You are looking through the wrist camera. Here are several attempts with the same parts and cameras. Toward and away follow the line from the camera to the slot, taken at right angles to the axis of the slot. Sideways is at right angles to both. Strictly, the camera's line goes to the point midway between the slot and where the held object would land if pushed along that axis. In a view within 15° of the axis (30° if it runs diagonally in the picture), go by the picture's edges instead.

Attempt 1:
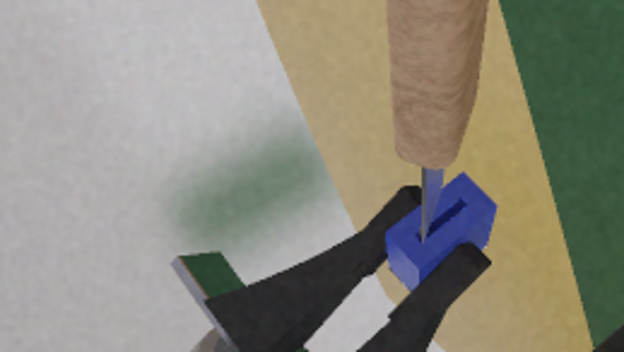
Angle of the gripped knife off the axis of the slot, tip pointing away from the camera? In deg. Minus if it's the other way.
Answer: 0

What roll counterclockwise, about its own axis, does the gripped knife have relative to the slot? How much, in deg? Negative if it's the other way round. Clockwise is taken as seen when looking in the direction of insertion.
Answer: +31
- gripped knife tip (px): (431, 217)

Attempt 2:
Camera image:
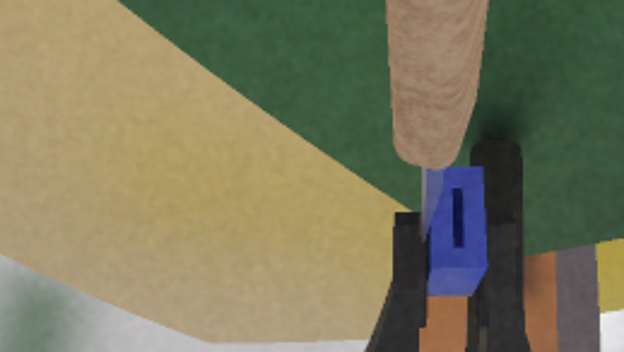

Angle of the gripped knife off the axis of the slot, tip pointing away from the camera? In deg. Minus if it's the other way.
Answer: -2

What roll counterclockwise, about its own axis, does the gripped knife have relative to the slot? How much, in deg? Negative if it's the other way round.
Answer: -19
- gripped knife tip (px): (431, 217)

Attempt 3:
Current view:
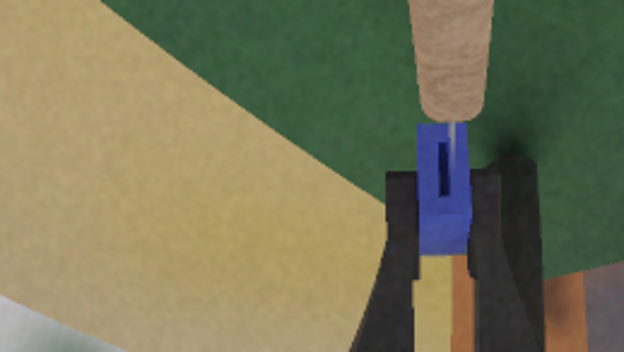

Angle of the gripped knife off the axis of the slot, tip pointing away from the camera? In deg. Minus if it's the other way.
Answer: +10

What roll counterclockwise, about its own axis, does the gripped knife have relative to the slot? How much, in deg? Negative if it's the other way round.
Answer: -1
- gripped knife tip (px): (452, 147)

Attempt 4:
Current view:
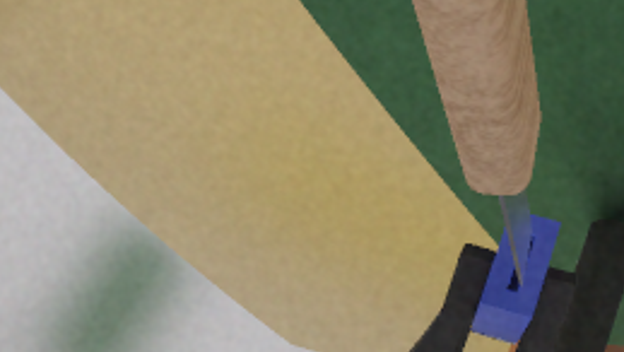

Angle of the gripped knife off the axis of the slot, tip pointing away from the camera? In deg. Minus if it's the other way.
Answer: 0

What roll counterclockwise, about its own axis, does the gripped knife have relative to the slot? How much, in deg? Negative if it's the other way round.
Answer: +7
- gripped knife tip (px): (526, 258)

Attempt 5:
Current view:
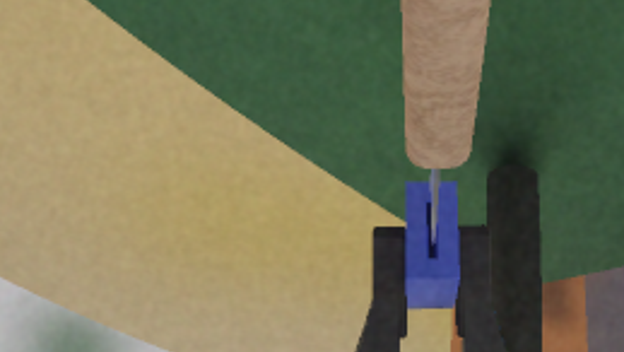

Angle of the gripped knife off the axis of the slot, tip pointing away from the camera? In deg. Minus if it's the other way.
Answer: 0

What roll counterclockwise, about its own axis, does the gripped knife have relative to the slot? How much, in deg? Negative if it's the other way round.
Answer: 0
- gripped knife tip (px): (432, 217)

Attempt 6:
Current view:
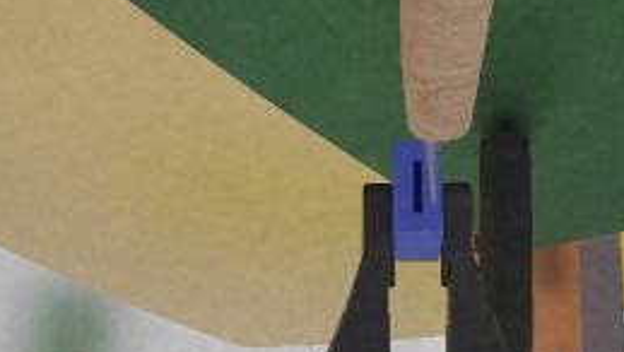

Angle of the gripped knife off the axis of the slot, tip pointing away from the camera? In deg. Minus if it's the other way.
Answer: +3

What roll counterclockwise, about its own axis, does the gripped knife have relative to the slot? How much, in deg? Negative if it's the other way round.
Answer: +5
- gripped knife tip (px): (429, 176)

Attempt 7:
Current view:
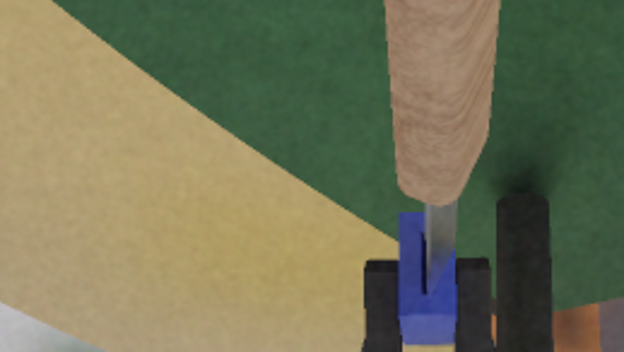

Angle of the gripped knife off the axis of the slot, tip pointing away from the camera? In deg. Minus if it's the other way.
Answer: -5

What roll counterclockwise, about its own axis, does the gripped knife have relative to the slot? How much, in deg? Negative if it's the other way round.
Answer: -25
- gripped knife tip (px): (441, 273)

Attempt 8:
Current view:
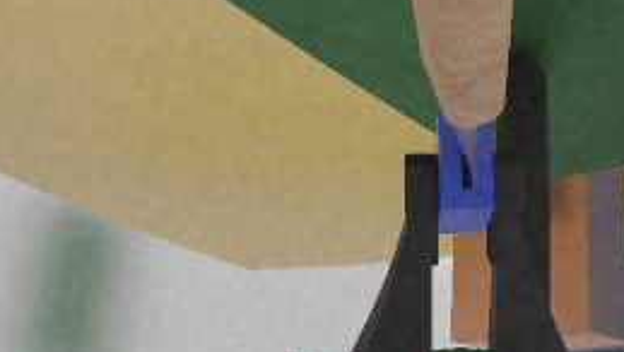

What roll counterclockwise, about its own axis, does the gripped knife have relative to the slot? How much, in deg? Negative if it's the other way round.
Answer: +19
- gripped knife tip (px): (466, 156)
